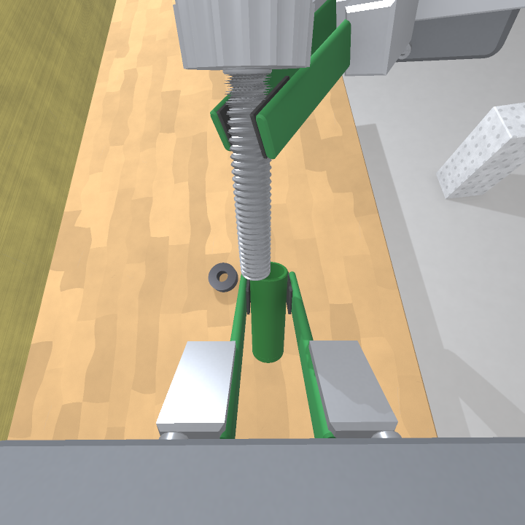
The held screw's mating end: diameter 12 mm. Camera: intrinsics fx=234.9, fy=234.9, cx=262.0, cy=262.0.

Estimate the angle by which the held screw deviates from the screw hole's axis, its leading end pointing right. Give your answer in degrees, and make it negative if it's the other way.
1

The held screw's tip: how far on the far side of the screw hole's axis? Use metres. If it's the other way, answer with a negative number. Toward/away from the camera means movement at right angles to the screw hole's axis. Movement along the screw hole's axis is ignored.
-0.0044

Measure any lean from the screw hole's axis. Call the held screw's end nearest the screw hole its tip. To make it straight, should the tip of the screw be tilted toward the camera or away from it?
The tip should be tilted 10° toward the camera.

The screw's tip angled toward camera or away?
away
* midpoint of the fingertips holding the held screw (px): [241, 136]
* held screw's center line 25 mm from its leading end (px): [253, 213]
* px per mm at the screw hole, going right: 2.4
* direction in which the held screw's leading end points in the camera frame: [0.01, 0.79, 0.62]
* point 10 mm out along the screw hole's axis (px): [269, 248]
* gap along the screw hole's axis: 0.0021 m
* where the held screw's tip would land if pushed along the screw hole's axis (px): [255, 275]
